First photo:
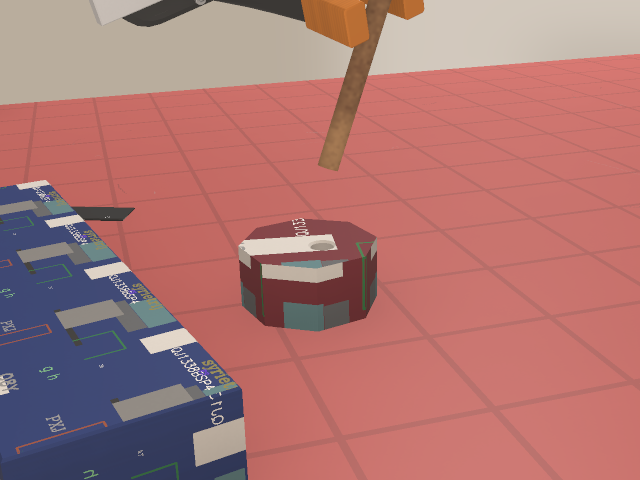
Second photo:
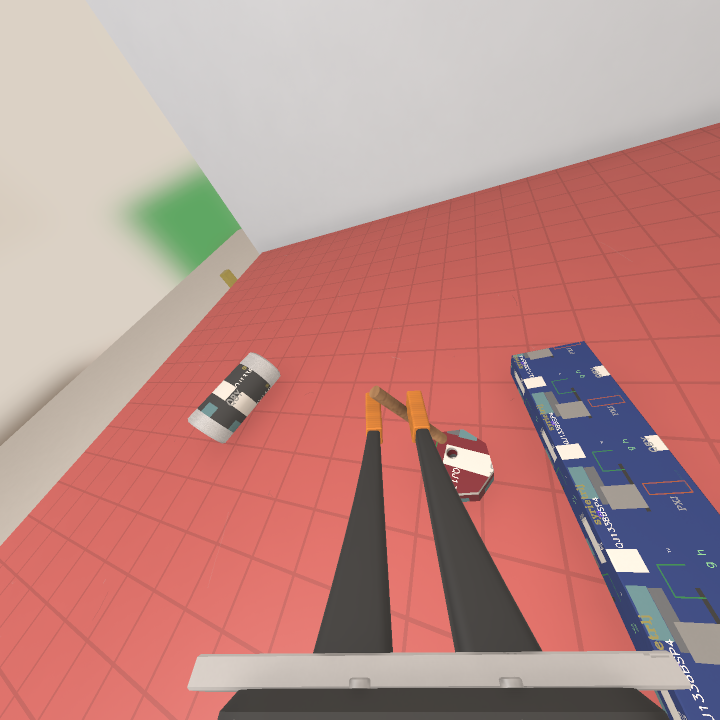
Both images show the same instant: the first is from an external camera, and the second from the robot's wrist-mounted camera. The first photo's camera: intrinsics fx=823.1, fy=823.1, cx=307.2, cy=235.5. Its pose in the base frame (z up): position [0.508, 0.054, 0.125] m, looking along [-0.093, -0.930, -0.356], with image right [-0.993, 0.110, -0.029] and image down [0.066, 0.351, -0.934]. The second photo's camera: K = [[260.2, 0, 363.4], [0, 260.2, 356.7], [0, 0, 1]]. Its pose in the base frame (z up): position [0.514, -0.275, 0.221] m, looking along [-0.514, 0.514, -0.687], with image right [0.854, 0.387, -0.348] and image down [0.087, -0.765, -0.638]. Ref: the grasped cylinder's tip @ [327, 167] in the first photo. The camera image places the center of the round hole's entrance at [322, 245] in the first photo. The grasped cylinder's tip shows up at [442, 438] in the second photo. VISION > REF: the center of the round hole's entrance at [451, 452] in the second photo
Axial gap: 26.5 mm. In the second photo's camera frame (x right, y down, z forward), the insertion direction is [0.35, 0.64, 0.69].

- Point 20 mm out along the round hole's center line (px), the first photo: [320, 188]
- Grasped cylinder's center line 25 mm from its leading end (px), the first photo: [350, 94]
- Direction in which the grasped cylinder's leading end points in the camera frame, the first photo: [-0.29, 0.94, 0.17]
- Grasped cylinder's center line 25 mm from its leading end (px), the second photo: [421, 424]
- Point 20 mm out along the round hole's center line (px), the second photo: [448, 440]
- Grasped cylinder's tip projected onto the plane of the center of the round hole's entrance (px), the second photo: [447, 453]
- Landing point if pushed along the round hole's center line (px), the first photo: [329, 242]

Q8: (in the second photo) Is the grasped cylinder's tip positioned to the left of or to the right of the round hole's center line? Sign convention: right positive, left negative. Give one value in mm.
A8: -3.4

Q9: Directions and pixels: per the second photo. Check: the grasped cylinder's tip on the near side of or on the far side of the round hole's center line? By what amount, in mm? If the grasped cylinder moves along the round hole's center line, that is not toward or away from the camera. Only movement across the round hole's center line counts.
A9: 0.4 mm to the near side

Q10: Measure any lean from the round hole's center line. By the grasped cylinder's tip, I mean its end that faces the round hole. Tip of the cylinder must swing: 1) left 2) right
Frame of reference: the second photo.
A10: 1

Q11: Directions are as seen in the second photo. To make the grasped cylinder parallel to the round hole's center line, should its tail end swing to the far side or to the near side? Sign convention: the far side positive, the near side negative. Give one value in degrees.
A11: -3

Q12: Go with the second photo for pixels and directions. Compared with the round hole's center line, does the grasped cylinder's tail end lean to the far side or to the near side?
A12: Far side

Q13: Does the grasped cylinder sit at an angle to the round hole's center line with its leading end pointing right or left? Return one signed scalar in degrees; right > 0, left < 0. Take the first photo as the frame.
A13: -19

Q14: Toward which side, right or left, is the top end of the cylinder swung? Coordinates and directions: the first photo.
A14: right

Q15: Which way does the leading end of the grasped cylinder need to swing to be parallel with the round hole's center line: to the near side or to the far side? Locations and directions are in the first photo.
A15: Far side
